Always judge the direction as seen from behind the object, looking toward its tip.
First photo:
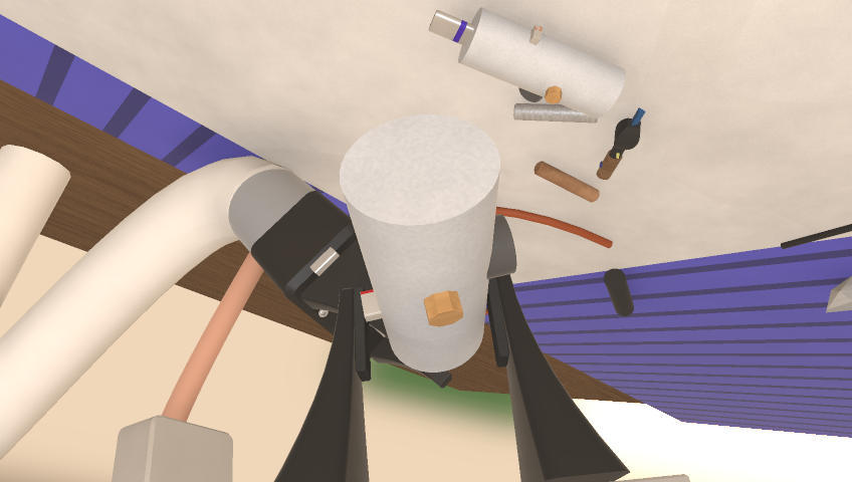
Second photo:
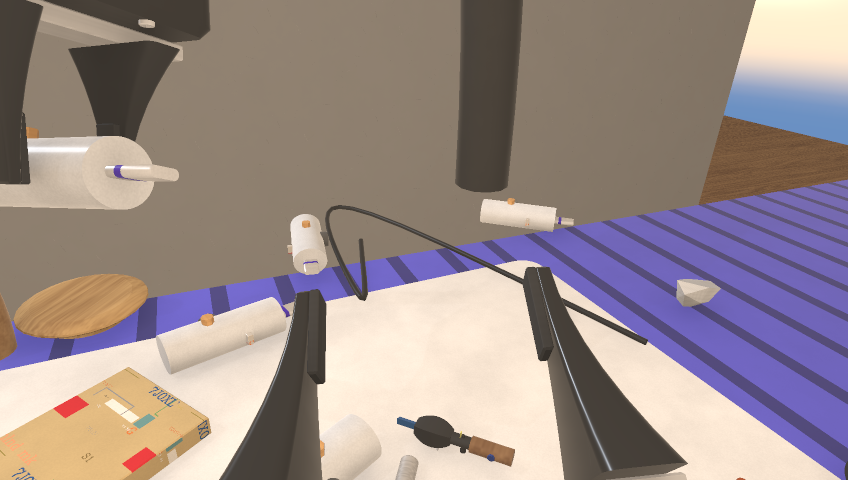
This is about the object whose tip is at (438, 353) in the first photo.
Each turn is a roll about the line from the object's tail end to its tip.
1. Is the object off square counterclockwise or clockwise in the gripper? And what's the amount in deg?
Counterclockwise, 8°
